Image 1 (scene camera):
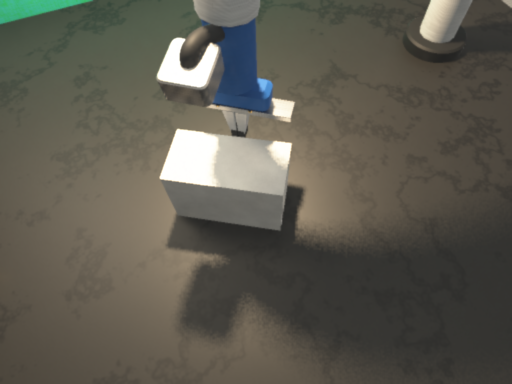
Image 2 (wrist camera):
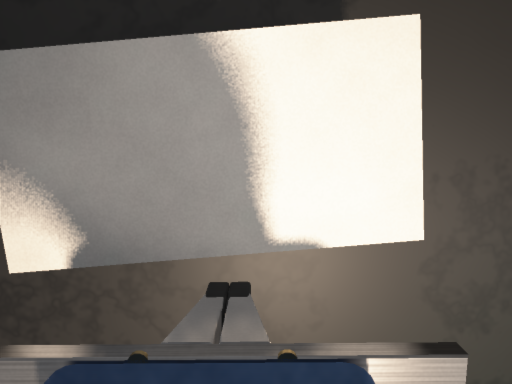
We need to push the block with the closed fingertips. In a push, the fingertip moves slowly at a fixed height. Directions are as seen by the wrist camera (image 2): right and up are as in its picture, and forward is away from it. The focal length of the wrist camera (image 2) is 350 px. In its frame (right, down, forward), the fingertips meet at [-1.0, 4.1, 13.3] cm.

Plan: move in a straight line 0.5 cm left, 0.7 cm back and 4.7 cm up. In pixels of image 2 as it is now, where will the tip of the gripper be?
[216, 175]

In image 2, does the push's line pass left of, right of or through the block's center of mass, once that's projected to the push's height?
Through it

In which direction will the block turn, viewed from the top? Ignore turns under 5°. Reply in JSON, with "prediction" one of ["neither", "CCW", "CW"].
{"prediction": "neither"}

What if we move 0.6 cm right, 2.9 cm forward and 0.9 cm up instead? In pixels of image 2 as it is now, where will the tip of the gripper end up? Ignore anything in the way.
[248, 261]

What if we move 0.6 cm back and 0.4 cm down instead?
[227, 316]
